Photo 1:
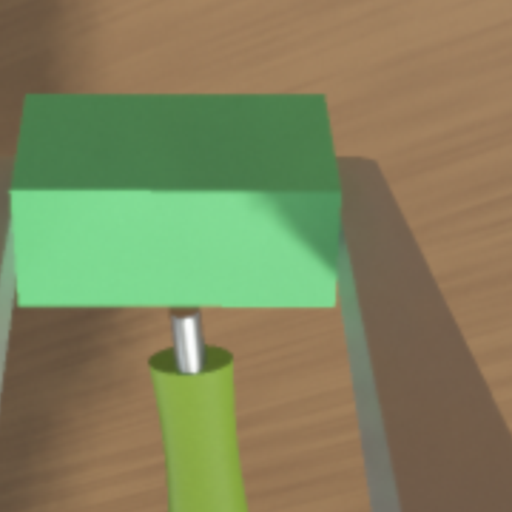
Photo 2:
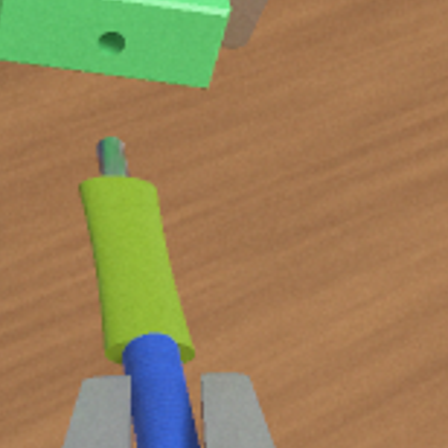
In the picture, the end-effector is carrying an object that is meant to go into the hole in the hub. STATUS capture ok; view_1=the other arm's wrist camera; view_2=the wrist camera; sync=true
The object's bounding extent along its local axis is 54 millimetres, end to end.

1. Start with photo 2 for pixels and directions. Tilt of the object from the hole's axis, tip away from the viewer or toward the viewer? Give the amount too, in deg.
0°

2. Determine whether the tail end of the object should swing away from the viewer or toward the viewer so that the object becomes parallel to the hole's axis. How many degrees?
0°

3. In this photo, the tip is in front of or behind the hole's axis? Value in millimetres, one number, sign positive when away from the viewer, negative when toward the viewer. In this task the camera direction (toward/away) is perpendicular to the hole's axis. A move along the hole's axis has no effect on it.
6
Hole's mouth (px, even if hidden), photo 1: (181,249)
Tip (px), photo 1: (184,306)
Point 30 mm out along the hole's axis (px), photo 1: (182,440)
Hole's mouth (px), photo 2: (111,43)
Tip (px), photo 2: (109,147)
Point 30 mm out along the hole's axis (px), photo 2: (120,186)
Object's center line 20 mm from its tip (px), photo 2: (130,253)
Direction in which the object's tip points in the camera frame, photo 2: [-0.15, -0.47, 0.87]
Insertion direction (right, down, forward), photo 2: [-0.07, -0.48, 0.87]
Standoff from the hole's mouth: 15 mm
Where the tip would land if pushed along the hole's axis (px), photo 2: (105,77)
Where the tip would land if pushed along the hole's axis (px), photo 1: (184,206)
